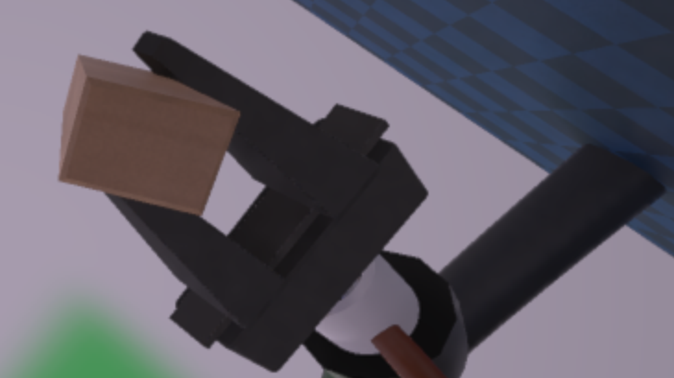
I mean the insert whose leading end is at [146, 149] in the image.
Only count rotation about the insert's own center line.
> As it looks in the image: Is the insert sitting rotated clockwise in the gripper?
no
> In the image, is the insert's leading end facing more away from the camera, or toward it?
toward
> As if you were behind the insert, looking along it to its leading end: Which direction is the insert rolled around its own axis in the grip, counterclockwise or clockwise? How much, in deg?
clockwise, 20.4°
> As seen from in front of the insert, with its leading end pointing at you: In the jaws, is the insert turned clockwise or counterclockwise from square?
counterclockwise
